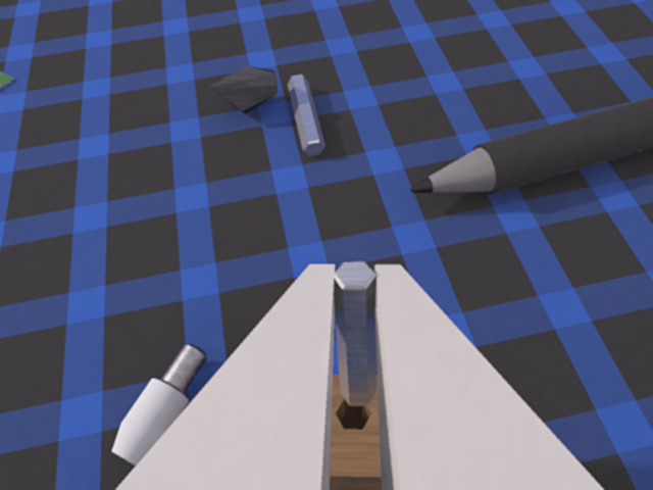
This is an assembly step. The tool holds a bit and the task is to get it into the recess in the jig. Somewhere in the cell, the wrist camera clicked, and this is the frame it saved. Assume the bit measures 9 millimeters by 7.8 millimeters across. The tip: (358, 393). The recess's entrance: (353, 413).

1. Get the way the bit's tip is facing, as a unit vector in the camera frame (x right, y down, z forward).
[0.06, 0.76, 0.65]

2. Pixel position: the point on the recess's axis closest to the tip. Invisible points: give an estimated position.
(353, 400)

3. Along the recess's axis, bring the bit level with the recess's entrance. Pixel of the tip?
(358, 406)

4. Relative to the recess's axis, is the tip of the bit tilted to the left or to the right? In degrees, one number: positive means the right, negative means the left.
1

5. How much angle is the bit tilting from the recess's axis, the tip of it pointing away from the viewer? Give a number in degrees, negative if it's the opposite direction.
-10

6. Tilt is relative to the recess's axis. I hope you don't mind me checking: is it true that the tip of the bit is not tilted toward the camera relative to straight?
No

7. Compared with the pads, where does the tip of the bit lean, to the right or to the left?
right

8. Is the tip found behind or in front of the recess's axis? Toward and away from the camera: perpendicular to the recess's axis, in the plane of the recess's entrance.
behind

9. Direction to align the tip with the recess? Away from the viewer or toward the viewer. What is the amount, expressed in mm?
toward, 2 mm

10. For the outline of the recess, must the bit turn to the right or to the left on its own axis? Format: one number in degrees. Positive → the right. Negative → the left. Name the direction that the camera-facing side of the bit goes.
0
